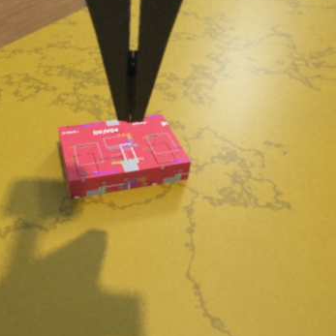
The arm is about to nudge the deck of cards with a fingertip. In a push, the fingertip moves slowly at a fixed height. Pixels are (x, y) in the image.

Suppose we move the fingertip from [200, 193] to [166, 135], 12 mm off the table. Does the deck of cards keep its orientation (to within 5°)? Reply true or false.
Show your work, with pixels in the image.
In the image, it goes mostly up.
The center of mass is at [120, 152].
The push's line passes right of the center of mass.
Pushing up, right of the center of mass, turns it counterclockwise.
Answer: false
